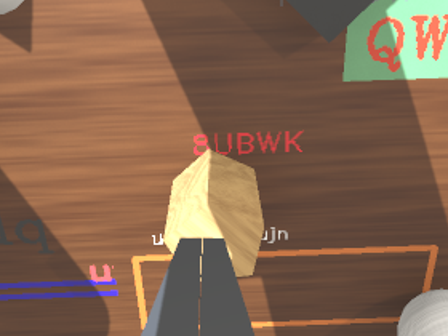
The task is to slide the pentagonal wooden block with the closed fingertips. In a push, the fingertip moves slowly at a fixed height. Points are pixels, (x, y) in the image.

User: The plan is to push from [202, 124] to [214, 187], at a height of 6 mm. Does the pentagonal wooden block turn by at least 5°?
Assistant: No.
